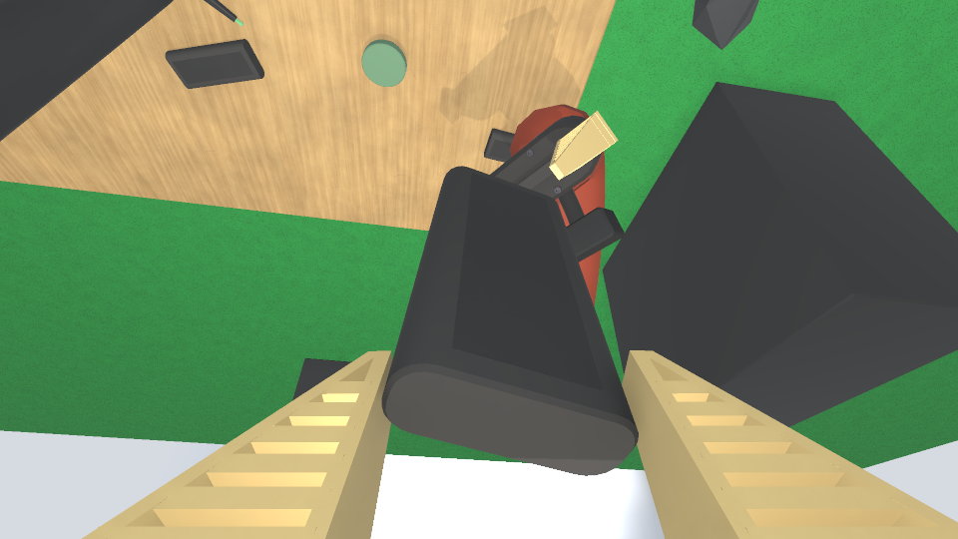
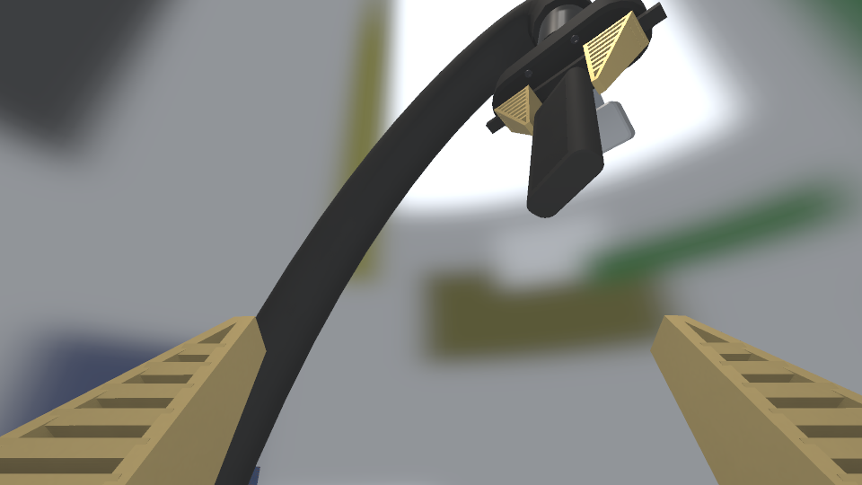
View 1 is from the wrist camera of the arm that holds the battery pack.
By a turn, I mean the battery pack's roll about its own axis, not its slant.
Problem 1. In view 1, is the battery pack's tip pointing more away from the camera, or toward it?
away
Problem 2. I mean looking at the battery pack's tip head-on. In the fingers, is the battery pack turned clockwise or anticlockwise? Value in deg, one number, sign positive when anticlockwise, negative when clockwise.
20
